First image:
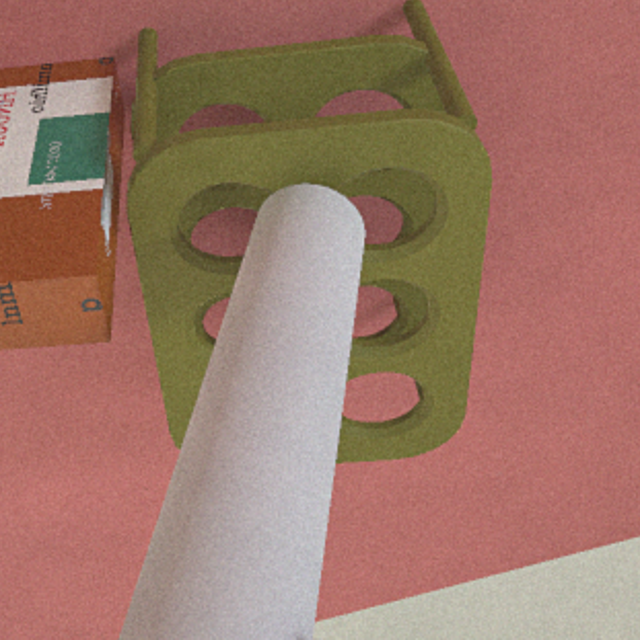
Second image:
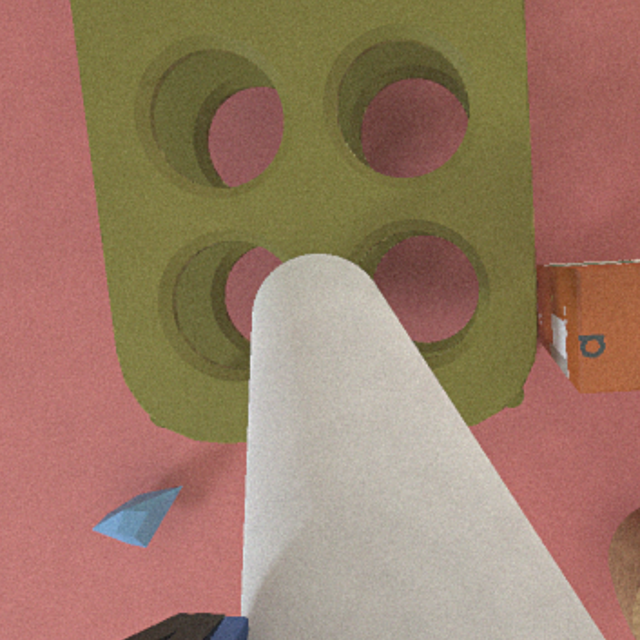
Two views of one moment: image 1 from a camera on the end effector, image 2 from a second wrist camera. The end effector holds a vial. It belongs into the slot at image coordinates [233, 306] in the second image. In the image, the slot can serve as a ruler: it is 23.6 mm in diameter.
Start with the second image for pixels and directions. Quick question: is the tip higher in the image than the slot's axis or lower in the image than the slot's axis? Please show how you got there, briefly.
Tip at (319, 317), slot at (233, 306)
Gap along the axis ≈ 4.5 mm
Pushed straight in, it lands at (324, 315)
Its miss has a component of 9.3 px down in the image
Scale that way ≈ 5.55 px/mm
Offset = 9.3 / 5.55 = 1.7 mm
Final answer: lower

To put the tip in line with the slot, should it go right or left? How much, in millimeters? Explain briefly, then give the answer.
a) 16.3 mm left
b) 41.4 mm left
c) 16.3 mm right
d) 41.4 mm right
Tip at (319, 317), slot at (233, 306)
Gap along the axis ≈ 4.5 mm
Pushed straight in, it lands at (324, 315)
Its miss has a component of 90.3 px right
Scale that way ≈ 5.54 px/mm
Offset = 90.3 / 5.54 = 16.3 mm
Final answer: a

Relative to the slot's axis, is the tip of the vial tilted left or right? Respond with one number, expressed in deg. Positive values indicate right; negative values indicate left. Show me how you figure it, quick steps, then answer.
Tip at (319, 317)
50 mm back along its center line: (347, 416)
If it were straight, that would be at (237, 348)
The difference has a component of 102.7 px right
At about 8.52 px/mm, that's 102.7 / 8.52 = 12.1 mm
Its rear end leans asin(12.1 / 50) = 14° that way, so its tip points left
Final answer: -14

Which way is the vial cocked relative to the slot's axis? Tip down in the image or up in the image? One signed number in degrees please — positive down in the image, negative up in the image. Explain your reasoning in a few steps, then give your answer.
Tip at (319, 317)
50 mm back along its center line: (347, 416)
If it were straight, that would be at (237, 348)
The difference has a component of 70.4 px down in the image
At about 8.41 px/mm, that's 70.4 / 8.41 = 8.4 mm
Its rear end leans asin(8.4 / 50) = 10° that way, so its tip points up in the image
Final answer: -10
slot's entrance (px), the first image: (383, 216)
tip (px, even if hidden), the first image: (310, 228)
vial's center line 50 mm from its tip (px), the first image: (274, 386)
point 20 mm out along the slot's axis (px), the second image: (196, 314)
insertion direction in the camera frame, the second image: [-0.01, -0.17, 0.99]
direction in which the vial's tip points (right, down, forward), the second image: [-0.25, -0.33, 0.91]
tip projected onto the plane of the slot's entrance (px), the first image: (307, 214)

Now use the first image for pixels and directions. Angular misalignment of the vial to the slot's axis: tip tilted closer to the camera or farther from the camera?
farther
